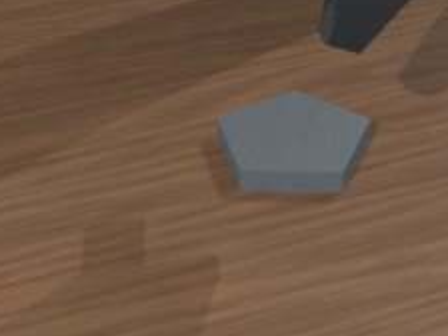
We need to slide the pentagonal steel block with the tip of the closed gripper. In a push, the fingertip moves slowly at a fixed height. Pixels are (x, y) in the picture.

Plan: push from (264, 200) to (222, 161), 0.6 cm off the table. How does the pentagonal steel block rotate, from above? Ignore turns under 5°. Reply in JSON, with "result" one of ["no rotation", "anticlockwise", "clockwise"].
{"result": "clockwise"}
